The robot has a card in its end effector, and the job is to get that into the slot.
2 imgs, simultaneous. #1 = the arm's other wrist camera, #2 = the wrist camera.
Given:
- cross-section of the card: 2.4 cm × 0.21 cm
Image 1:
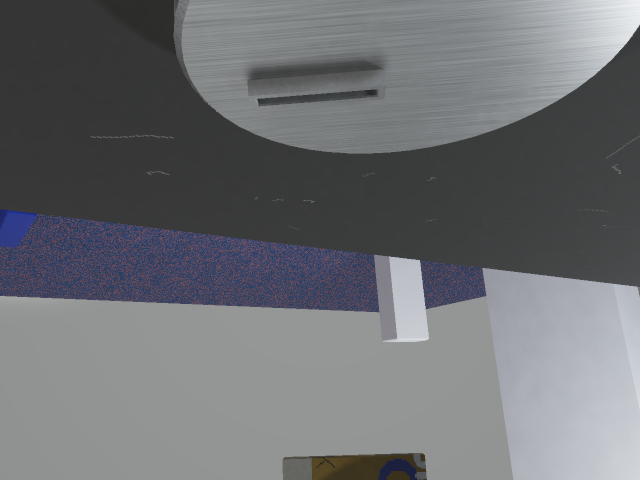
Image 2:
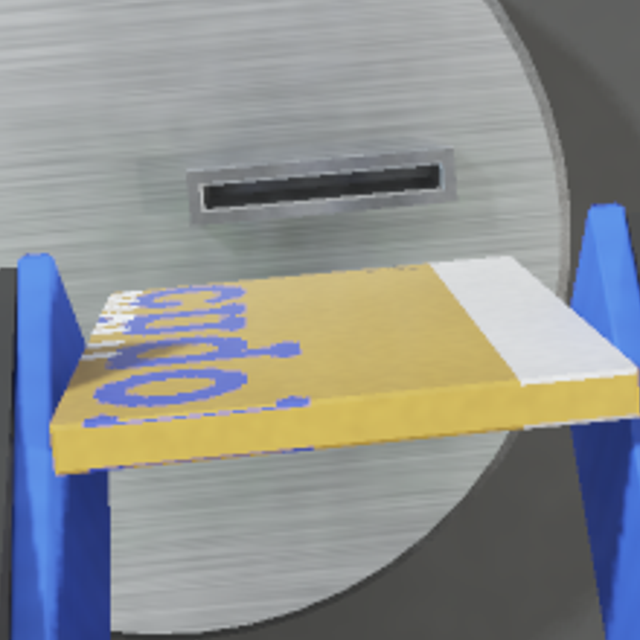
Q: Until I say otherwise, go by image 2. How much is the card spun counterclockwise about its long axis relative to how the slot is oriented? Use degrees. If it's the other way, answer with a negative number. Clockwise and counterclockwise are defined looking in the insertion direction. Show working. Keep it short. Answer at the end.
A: Across its leading end, its midline runs from (113, 310) to (510, 272)
Matched to the slot, that would run from (113, 310) to (510, 271)
So it's rolled about 0°
Final answer: 0

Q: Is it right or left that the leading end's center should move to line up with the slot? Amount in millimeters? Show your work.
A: Leading end at (313, 291), slot at (322, 187)
Gap along the axis ≈ 68.1 mm
Pushed straight in, it lands at (303, 181)
Its miss has a component of 18.6 px left
Scale that way ≈ 9.8 px/mm
Offset = 18.6 / 9.8 = 1.9 mm
Final answer: 1.9 mm right

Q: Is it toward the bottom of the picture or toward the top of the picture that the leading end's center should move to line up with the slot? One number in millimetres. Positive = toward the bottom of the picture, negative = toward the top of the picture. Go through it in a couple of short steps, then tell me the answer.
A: Leading end at (313, 291), slot at (322, 187)
Gap along the axis ≈ 68.1 mm
Pushed straight in, it lands at (303, 181)
Its miss has a component of 5.7 px toward the top of the picture
Scale that way ≈ 9.78 px/mm
Offset = 5.7 / 9.78 = 0.6 mm
Final answer: +0.6

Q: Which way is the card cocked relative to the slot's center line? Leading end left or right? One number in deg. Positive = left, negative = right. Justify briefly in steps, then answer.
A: Leading end at (313, 291)
30 mm back along its center line: (345, 410)
If it were straight, that would be at (323, 409)
The difference has a component of 22.3 px right
At about 23.97 px/mm, that's 22.3 / 23.97 = 0.9 mm
Its rear end leans asin(0.9 / 30) = 2° that way, so its leading end points left
Final answer: +2
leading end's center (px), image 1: (353, 455)
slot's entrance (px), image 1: (317, 97)
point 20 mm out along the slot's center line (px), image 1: (324, 190)
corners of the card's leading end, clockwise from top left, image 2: (111, 292), (509, 255), (511, 289), (115, 327)
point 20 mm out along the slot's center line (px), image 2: (326, 209)
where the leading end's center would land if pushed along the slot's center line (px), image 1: (326, 99)
